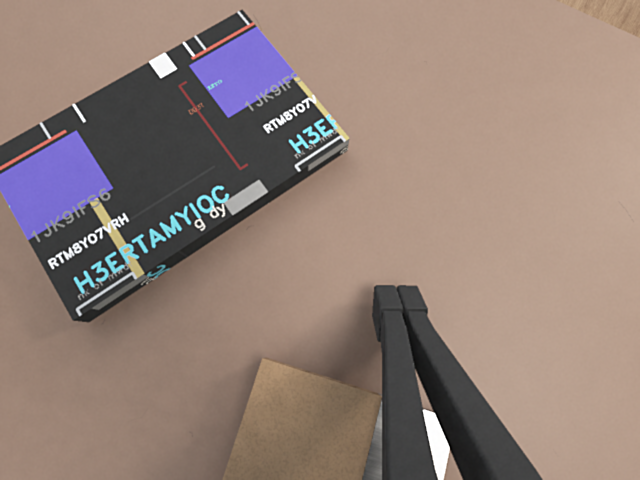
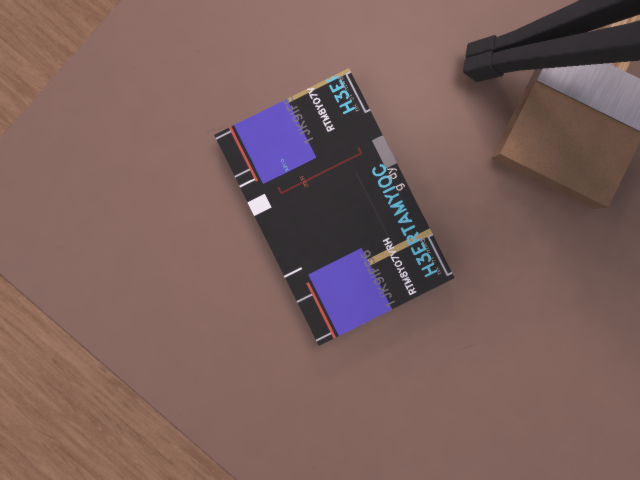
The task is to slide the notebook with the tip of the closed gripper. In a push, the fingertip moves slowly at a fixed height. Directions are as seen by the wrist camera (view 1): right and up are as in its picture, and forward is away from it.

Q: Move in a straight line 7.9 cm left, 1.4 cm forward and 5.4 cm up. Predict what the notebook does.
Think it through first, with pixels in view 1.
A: The push goes from (394, 301) to (204, 171).
In view 1, it goes mostly left.
The center of mass is at (171, 153).
The push's line passes through the center of mass.
Pushing left, through the center of mass, slides it with almost no turn.
Answer: It slides along with almost no turn.

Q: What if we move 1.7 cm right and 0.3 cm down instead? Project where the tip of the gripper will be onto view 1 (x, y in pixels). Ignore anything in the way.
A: (437, 308)

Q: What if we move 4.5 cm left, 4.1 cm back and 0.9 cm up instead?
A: (267, 291)

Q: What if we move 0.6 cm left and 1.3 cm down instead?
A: (378, 333)
